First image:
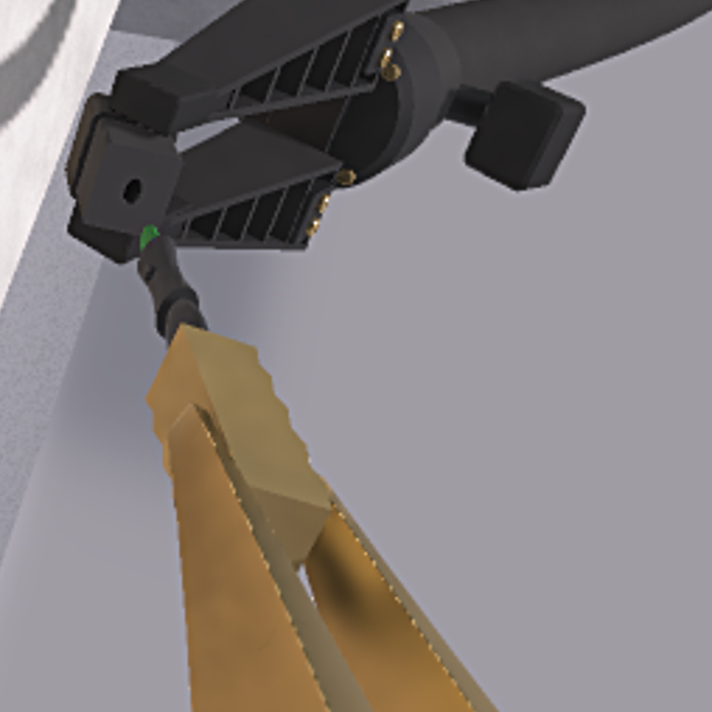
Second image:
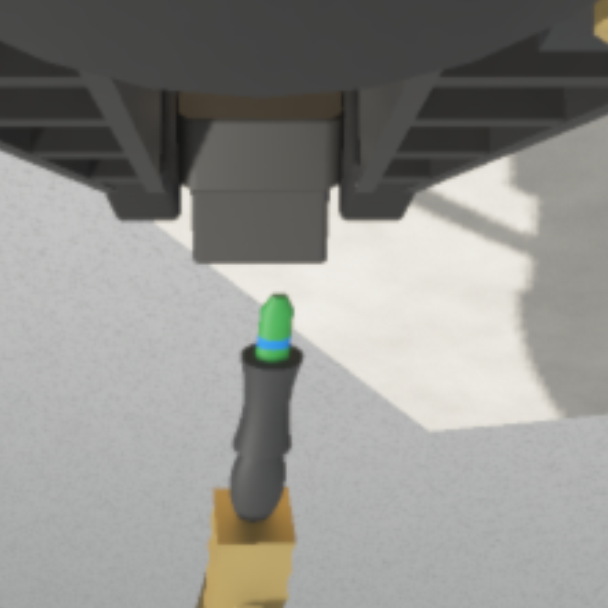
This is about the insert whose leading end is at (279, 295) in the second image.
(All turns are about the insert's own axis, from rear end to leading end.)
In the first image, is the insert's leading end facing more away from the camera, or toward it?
Away
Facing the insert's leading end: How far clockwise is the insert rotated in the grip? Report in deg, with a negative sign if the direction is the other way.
12.7
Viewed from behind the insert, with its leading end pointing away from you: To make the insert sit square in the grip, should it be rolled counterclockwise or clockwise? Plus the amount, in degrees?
Clockwise, 12.7 degrees
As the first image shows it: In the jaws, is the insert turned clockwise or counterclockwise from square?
Counterclockwise
